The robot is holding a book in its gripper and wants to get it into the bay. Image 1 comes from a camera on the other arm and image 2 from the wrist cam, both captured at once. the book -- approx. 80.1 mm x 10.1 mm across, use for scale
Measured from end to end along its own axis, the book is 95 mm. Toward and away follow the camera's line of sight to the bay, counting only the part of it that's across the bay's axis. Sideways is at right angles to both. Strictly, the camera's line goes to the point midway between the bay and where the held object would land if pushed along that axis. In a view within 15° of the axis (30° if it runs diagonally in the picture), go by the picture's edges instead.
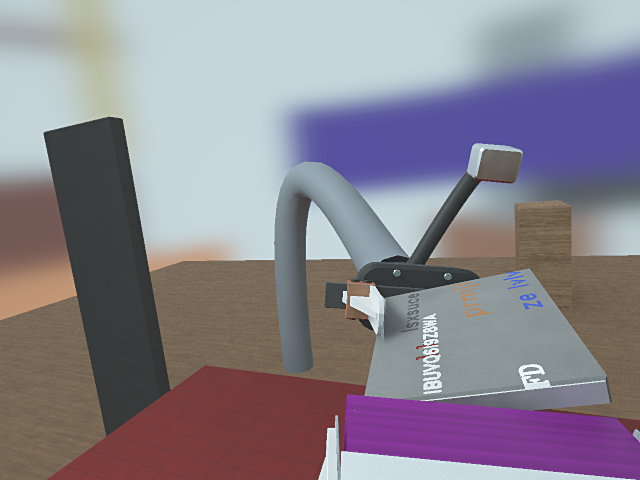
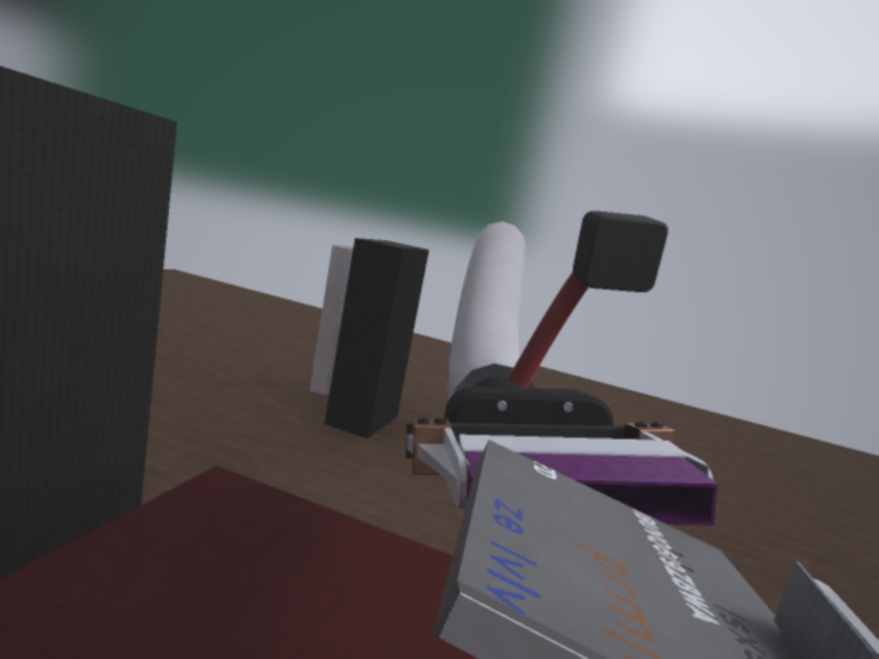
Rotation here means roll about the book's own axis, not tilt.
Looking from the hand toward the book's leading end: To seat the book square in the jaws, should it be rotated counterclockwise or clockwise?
Counterclockwise
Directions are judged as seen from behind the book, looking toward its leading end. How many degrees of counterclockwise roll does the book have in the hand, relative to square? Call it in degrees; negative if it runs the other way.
-22
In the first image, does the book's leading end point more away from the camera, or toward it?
Toward
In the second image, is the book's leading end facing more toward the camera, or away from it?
Away
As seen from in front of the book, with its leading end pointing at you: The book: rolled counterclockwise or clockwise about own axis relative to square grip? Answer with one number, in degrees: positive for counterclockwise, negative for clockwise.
22
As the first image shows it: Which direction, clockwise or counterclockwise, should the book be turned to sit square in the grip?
Clockwise
